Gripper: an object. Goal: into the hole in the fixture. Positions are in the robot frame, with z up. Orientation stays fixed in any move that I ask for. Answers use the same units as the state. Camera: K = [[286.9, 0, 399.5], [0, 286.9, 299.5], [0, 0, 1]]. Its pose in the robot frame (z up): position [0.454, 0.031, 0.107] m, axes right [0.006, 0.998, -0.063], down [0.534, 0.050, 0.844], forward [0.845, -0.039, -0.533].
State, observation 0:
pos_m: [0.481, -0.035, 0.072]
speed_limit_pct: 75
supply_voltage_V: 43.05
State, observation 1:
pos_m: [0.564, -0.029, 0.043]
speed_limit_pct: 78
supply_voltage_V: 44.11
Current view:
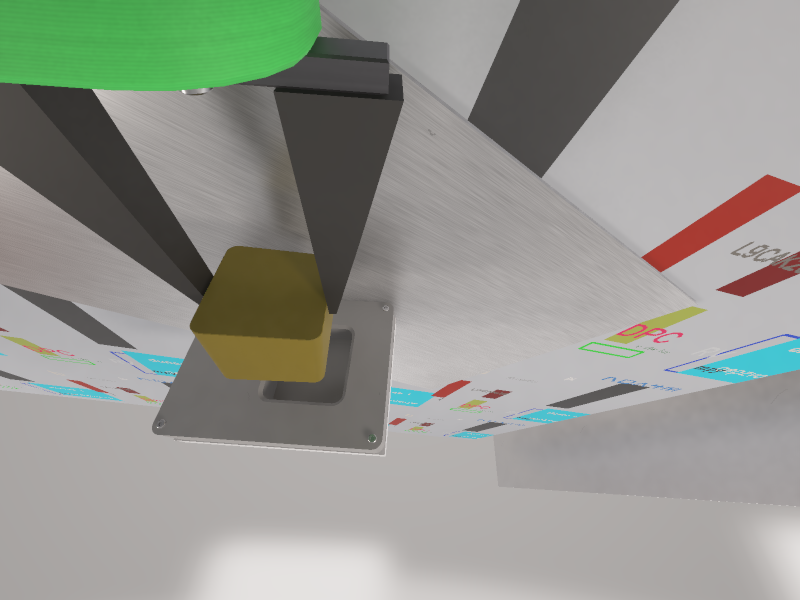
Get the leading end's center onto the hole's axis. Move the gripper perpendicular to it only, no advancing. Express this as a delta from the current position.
[0.000, 0.003, -0.001]
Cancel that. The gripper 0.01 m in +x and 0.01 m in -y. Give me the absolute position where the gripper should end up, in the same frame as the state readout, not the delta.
[0.574, -0.039, 0.043]
